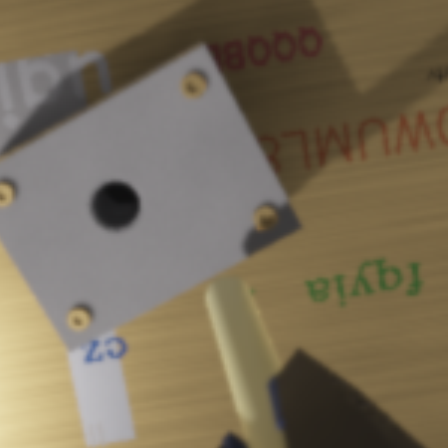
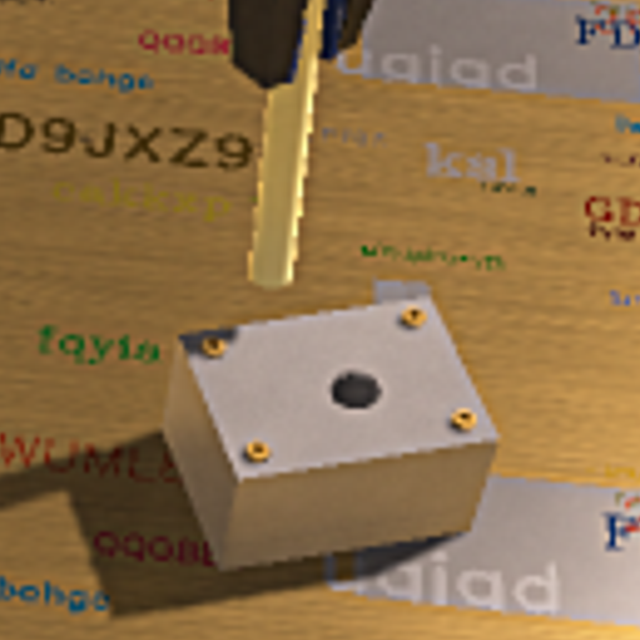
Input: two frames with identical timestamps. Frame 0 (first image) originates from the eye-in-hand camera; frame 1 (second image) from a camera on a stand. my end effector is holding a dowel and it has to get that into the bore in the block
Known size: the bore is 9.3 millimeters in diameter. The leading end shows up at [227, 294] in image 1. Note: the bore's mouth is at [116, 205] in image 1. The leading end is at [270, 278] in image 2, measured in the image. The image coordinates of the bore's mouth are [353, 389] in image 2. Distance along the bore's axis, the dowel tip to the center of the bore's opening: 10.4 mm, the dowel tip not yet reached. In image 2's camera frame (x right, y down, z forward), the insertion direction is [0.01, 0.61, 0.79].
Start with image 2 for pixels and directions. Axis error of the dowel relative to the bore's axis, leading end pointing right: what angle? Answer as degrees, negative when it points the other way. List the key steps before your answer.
Leading end at [270, 278]
30 mm back along its center line: [283, 157]
If it were straight, that would be at [294, 165]
The difference has a component of 11.8 px left
At about 5.33 px/mm, that's 11.8 / 5.33 = 2.2 mm
Its rear end leans asin(2.2 / 30) = 4° that way, so its leading end points right
Final answer: 4
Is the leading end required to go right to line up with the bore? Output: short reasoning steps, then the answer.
Leading end at [270, 278], bore at [353, 389]
Gap along the axis ≈ 10.4 mm
Pushed straight in, it lands at [262, 315]
Its miss has a component of 105.8 px left
Scale that way ≈ 5.1 px/mm
Offset = 105.8 / 5.1 = 20.7 mm
Final answer: Yes
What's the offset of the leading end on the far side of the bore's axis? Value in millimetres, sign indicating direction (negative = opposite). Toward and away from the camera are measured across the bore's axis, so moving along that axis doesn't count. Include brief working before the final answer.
Leading end at [270, 278], bore at [353, 389]
Gap along the axis ≈ 10.4 mm
Pushed straight in, it lands at [262, 315]
Its miss has a component of 55.6 px away from the camera
Scale that way ≈ 3.56 px/mm
Offset = 55.6 / 3.56 = 15.6 mm
Final answer: 15.6
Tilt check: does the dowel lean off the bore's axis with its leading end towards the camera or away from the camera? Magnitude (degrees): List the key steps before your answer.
If it were straight, the dowel would be seen about 46° from end-on
It's seen about 50° from end-on
Its rear end leans 50 - 46 = 4° away from the camera, so its leading end points towards the camera
Final answer: Towards, 4°
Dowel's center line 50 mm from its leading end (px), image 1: [270, 415]
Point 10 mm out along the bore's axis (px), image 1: [112, 215]
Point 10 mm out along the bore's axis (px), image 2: [362, 354]
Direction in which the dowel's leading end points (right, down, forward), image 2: [0.06, 0.66, 0.74]
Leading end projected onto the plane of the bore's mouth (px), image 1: [225, 280]
